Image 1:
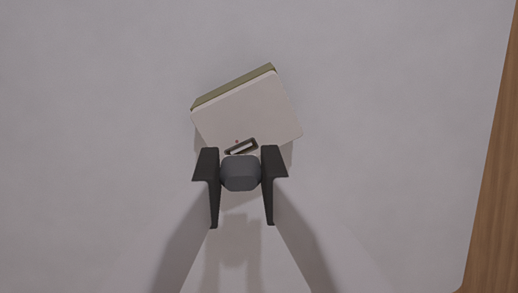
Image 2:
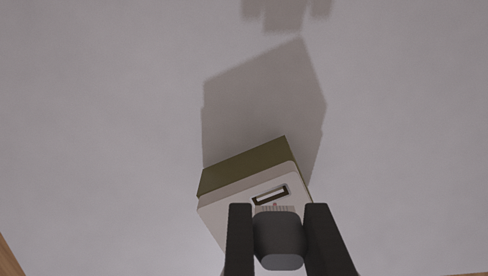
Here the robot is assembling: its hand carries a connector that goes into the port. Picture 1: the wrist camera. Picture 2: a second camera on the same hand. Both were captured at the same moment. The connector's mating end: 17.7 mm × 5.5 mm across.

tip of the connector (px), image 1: [240, 158]
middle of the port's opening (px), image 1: [241, 149]
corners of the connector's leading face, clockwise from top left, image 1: [224, 155], [256, 153], [256, 162], [224, 164]
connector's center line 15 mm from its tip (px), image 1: [240, 170]
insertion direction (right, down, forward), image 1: [-0.06, -0.37, 0.93]
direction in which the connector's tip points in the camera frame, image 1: [-0.07, -0.36, 0.93]
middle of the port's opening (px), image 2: [270, 196]
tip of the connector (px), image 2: [274, 210]
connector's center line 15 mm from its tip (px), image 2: [278, 234]
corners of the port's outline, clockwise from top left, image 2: [251, 198], [285, 184], [289, 194], [255, 206]
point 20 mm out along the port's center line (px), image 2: [275, 224]
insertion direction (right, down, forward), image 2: [-0.01, -0.40, 0.92]
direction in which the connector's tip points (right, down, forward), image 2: [0.00, -0.41, 0.91]
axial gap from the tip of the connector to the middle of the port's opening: 11.8 mm
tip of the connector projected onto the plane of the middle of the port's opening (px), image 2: [271, 194]
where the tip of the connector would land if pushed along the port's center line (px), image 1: [240, 150]
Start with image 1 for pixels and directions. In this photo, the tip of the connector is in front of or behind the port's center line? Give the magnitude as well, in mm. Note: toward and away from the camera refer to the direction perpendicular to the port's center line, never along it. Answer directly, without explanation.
0.8 mm behind
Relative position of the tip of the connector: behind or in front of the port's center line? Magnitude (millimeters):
0.8 mm behind
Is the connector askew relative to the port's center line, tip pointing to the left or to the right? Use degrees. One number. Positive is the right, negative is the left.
-1
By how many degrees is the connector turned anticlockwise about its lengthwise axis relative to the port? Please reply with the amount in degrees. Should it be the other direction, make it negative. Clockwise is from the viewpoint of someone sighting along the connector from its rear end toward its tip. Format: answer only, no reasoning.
-25
